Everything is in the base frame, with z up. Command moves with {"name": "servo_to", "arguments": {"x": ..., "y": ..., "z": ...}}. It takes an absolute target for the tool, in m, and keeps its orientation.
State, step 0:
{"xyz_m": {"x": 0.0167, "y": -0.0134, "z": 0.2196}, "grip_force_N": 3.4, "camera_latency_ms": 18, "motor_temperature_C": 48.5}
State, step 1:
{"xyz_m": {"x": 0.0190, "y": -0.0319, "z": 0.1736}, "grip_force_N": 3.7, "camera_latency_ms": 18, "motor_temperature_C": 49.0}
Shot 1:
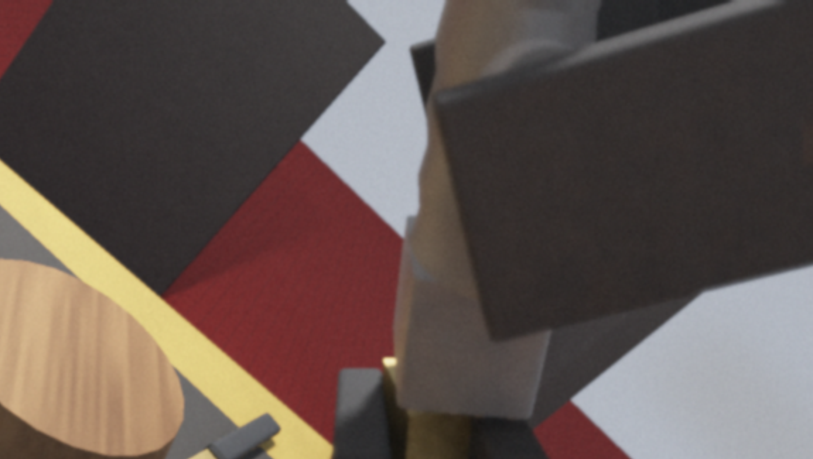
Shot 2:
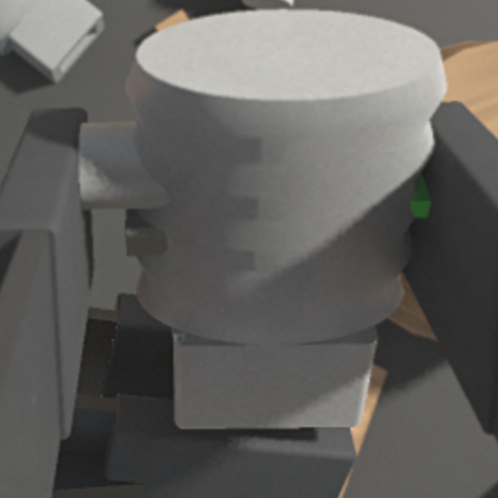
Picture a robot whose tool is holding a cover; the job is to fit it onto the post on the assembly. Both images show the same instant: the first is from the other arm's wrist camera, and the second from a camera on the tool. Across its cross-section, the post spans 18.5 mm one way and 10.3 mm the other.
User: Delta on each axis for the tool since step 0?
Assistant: {"x": 0.0023, "y": -0.0185, "z": -0.0460}
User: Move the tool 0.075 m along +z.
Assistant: {"name": "servo_to", "arguments": {"x": 0.0190, "y": -0.0319, "z": 0.2486}}
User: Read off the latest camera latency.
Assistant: 18 ms
